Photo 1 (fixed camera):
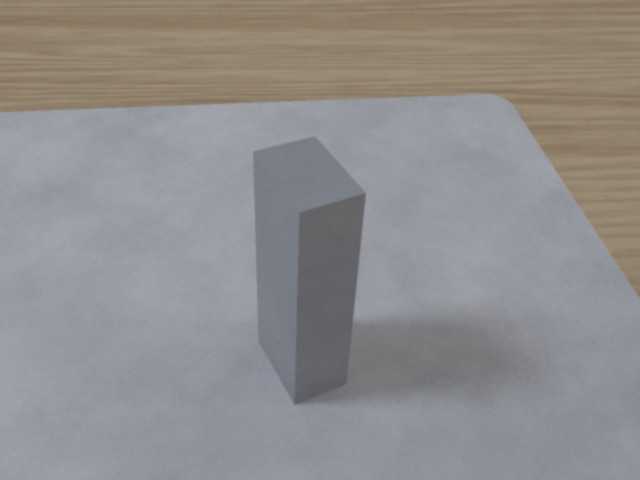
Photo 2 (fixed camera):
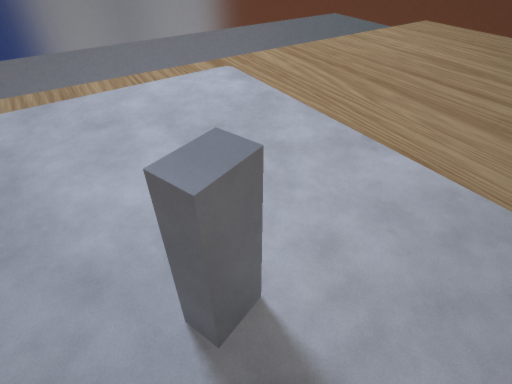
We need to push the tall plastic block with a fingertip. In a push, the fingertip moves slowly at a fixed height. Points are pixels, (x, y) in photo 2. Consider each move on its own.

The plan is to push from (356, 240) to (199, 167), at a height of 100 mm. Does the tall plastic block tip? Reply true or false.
true

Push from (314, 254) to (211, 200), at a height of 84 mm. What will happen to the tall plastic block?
It starts to tip over.
